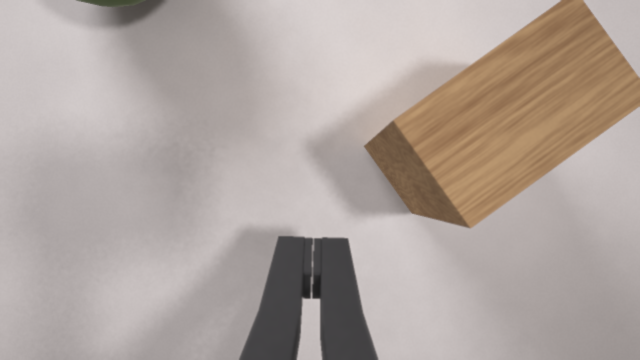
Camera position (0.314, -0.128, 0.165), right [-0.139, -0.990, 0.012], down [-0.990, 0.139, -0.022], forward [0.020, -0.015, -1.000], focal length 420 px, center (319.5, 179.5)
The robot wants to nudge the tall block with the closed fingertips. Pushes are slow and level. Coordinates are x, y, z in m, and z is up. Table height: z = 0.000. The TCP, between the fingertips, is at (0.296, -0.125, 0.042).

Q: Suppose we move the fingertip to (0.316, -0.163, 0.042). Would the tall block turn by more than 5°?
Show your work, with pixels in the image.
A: The push goes from (312, 249) to (429, 164).
In the image, it goes mostly right.
The center of mass is at (475, 127). Projected to the push's height, it's at (488, 121).
The push's line passes through the center of mass.
Pushing right, through the center of mass, slides it with almost no turn.
Answer: No.

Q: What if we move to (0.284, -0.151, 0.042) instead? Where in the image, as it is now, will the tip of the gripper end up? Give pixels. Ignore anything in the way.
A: (405, 280)
